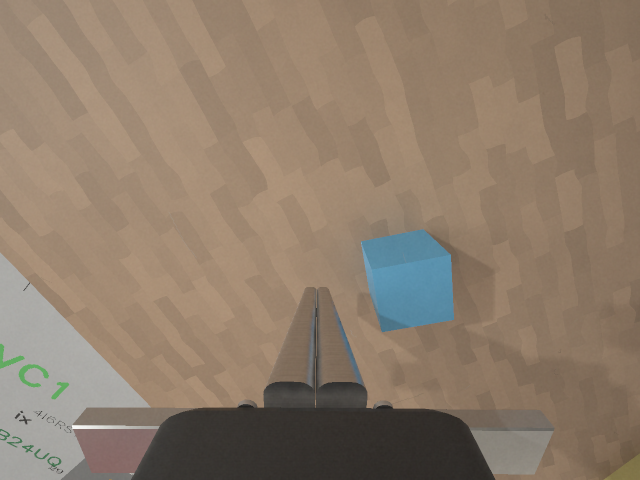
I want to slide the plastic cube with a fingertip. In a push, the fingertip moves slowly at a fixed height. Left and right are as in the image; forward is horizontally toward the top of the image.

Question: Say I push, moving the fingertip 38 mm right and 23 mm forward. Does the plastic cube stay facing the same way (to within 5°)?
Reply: No
